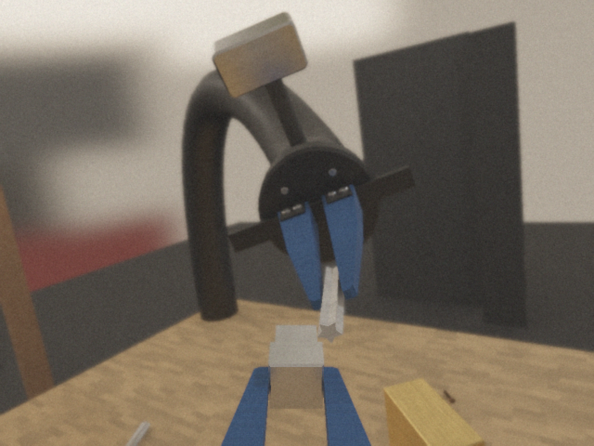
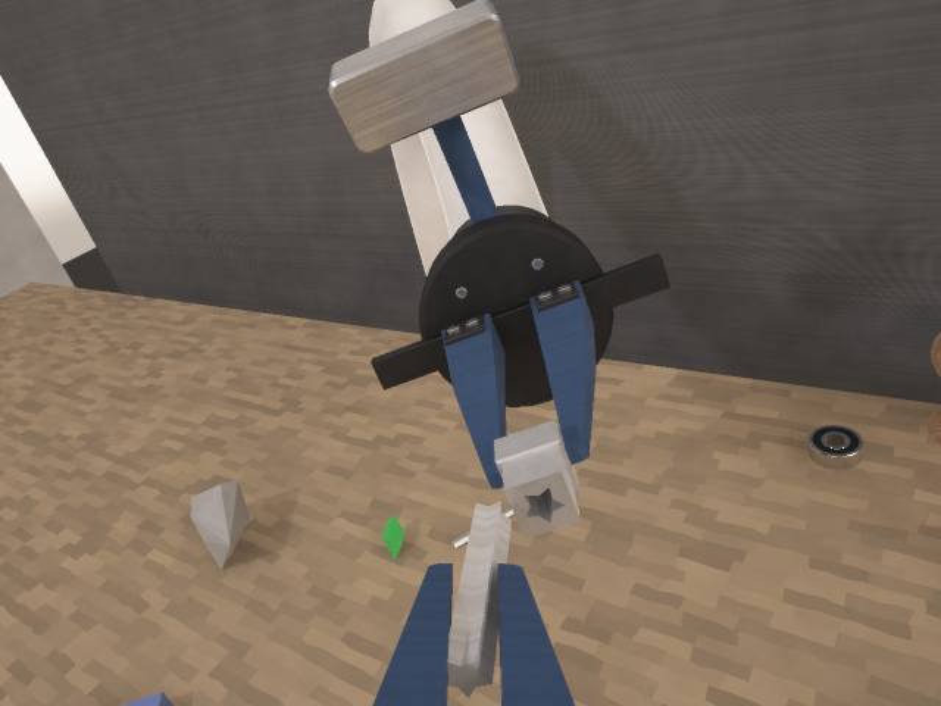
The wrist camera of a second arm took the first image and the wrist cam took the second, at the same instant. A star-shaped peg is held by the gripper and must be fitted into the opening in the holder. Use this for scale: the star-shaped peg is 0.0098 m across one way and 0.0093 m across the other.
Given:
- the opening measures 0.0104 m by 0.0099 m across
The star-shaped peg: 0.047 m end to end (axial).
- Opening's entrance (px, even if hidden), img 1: (296, 342)
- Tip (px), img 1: (329, 332)
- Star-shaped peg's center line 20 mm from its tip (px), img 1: (331, 304)
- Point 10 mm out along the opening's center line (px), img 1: (296, 327)
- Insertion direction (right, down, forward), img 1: [0.00, 0.36, -0.93]
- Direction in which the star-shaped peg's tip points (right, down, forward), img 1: [-0.12, 0.36, -0.93]
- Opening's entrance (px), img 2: (542, 505)
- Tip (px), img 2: (490, 516)
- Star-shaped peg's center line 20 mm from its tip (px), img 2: (481, 573)
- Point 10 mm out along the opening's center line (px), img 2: (546, 530)
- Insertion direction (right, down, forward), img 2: [0.02, -0.37, 0.93]
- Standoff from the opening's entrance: 2 mm
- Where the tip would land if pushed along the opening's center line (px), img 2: (490, 511)
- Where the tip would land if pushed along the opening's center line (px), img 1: (329, 335)
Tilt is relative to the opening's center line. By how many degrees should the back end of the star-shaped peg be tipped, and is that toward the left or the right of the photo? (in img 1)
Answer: 7°, toward the left.
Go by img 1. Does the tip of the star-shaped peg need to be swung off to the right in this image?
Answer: Yes.
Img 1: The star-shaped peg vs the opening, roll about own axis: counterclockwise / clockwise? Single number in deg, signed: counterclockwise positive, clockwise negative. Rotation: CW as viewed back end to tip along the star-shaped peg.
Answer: -12
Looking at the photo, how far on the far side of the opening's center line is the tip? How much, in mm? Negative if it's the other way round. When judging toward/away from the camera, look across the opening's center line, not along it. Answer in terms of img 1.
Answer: -2
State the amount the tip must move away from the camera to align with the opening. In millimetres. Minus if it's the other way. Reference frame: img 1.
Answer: 2
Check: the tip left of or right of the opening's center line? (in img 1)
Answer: Right
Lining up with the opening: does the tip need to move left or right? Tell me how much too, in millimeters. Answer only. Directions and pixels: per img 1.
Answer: 13 mm left
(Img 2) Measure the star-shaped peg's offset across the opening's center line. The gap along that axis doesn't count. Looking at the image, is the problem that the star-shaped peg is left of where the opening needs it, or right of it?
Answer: It's left of it.
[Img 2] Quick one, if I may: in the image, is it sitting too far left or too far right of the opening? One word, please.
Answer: left
